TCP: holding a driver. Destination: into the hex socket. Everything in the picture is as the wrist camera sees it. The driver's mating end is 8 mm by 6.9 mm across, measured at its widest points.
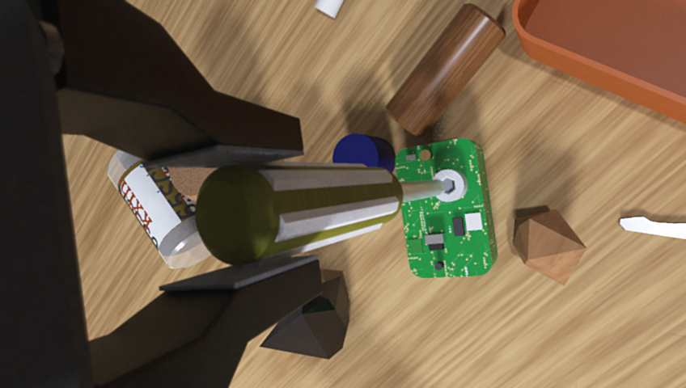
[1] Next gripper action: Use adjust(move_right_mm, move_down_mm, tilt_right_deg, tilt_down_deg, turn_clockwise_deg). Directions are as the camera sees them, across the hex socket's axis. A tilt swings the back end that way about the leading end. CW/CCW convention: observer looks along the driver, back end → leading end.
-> adjust(0.0, -0.2, 0, 0, 0)
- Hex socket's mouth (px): (447, 185)
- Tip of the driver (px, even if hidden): (439, 187)
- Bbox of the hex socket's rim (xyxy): [440, 177, 454, 193]
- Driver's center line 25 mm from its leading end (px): (425, 189)
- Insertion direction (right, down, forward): [0.45, -0.05, 0.89]
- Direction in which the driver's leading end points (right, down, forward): [0.45, -0.05, 0.89]
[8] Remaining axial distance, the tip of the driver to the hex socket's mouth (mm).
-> Hard to tell from nearly end-on: roughly 13 to 39 mm. A side view would settle it.
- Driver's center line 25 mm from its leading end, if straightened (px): (425, 189)
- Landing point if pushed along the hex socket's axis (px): (447, 186)
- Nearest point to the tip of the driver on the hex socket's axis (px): (439, 186)
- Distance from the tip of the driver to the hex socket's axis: 0.2 mm
